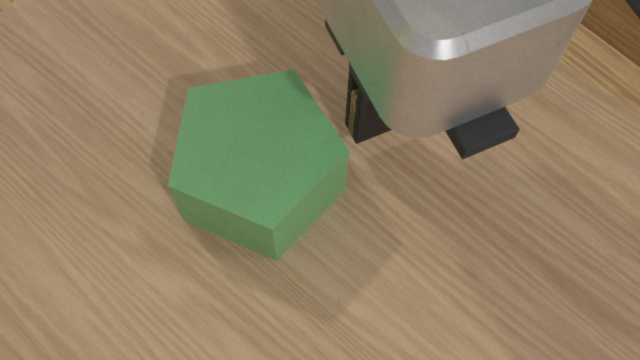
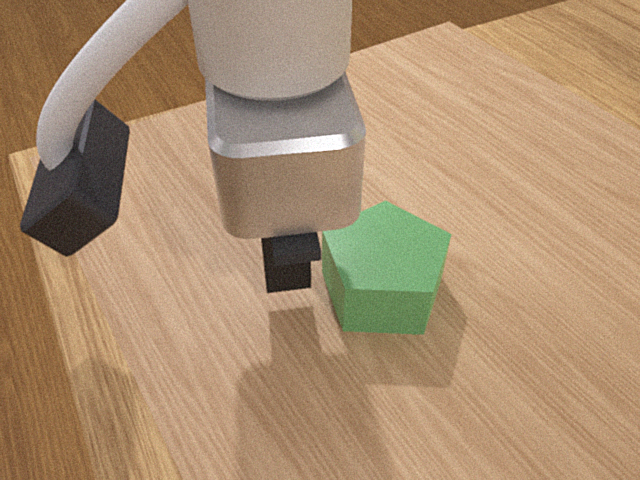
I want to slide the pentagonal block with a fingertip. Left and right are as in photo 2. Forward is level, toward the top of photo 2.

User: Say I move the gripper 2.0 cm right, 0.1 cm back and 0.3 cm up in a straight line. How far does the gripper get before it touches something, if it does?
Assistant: About 1.1 cm
